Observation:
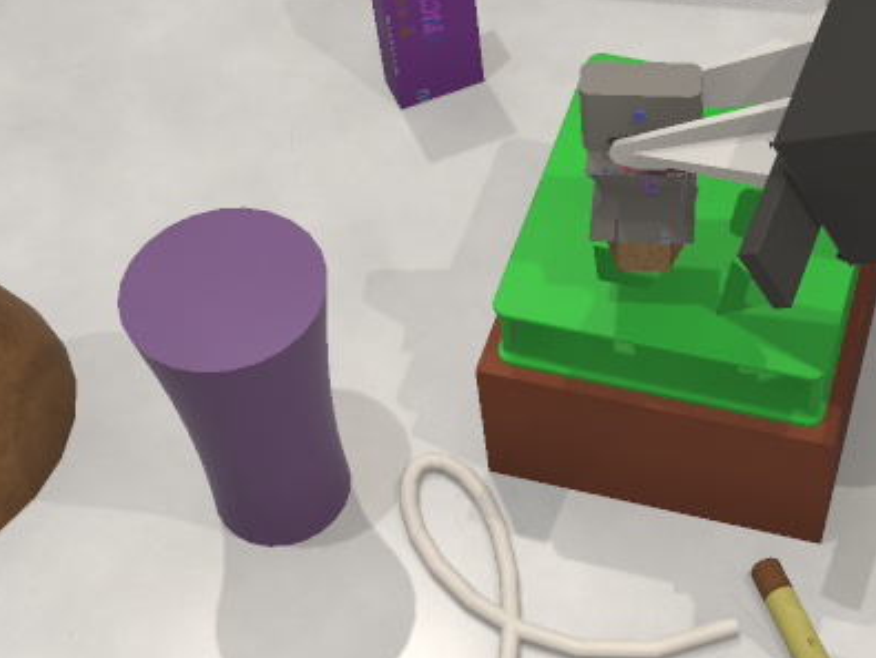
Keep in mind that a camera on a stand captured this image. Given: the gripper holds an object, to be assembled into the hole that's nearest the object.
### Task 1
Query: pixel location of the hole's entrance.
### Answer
[627, 268]

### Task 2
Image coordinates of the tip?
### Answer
[645, 255]

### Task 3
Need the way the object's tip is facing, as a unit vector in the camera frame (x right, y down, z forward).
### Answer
[0.01, 0.65, 0.76]

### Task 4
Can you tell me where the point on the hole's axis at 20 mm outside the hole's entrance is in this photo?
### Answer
[626, 227]

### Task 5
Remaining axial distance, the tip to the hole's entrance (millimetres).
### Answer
8 mm

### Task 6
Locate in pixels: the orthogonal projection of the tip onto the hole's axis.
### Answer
[627, 252]

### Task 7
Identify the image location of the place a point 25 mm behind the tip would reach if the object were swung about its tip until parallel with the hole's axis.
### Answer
[644, 203]

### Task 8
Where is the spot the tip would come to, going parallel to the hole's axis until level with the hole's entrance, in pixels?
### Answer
[645, 272]

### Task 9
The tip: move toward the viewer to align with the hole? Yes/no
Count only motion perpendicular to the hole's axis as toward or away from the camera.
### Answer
No

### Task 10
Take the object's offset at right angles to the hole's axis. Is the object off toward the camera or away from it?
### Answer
toward

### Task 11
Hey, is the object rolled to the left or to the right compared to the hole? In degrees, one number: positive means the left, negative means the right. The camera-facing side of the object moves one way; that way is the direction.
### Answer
-11.8
